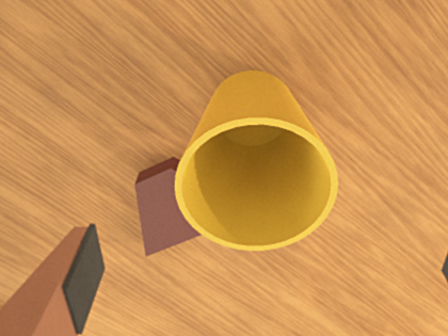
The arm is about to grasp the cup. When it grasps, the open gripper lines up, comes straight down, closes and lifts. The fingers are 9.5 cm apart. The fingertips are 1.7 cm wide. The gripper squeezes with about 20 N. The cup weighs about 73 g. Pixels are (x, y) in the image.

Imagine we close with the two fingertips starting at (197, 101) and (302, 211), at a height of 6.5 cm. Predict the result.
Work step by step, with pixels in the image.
Way in: clear.
The fingers overlap it by 3.0 cm from their tips.
Width at the pads: 8.0 cm
Once gripped, the pads press on it about 5° from head-on.
Weight: about 73 g
Center of mass: (253, 142), 0.1 cm horizontally from the middle of where it's gripped
The pads can hold that.
Answer: It's held firmly, and lifts cleanly.
